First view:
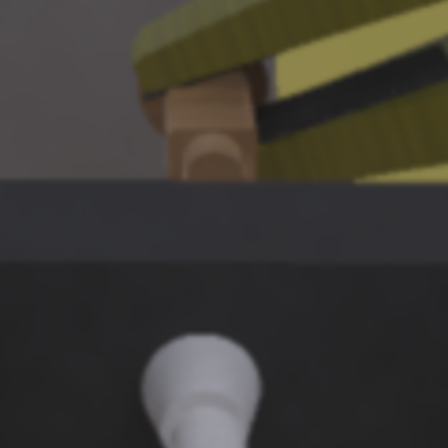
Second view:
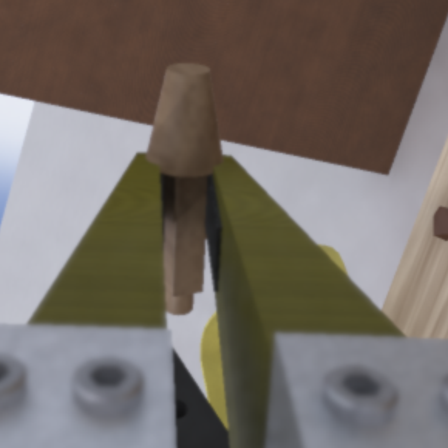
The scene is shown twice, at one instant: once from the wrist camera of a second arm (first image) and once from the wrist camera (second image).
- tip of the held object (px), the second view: [178, 307]
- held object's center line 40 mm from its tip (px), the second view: [187, 84]
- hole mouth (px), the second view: [173, 408]
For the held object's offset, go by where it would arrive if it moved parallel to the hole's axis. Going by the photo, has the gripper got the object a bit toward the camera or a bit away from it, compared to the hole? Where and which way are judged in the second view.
A bit toward the camera, 3 mm.
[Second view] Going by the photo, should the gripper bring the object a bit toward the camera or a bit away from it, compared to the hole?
A bit away from the camera, 3 mm.
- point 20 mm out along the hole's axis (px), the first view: [186, 201]
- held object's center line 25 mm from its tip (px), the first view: [204, 93]
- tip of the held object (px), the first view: [214, 179]
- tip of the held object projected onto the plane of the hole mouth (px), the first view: [227, 282]
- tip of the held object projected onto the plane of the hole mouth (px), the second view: [173, 418]
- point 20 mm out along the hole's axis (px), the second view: [177, 314]
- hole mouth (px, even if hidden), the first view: [193, 294]
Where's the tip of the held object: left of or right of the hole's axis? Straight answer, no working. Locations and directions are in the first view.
right
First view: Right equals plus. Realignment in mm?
-3 mm
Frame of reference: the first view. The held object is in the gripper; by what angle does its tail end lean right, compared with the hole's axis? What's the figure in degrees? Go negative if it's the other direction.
0
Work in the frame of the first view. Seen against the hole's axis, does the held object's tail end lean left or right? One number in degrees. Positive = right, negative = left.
0
